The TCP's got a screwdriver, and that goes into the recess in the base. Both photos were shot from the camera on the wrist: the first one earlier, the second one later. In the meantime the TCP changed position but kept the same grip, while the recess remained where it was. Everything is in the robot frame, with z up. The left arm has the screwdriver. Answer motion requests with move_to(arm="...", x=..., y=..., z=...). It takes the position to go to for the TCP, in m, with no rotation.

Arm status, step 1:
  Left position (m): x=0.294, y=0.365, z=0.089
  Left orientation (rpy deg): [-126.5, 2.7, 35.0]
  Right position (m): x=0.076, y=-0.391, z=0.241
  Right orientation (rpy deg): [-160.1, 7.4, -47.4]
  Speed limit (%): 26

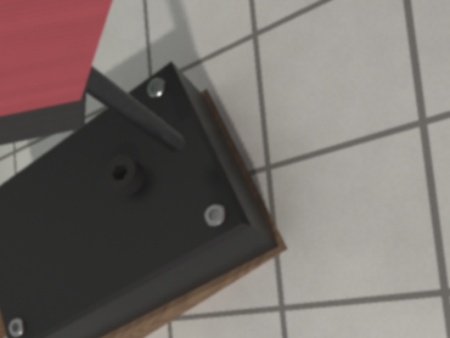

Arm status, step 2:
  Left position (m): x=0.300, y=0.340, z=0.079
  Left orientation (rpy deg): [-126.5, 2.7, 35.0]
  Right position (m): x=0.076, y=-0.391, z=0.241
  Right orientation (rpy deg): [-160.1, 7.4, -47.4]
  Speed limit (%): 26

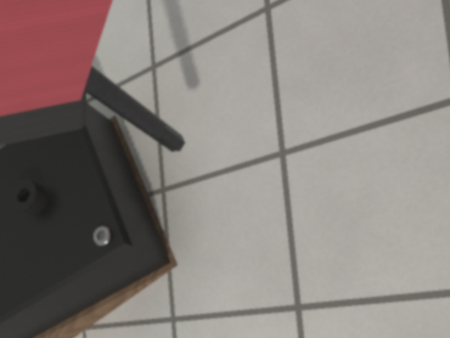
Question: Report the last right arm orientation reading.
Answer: [-160.1, 7.4, -47.4]

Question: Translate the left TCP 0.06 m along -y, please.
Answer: move_to(arm="left", x=0.300, y=0.280, z=0.079)
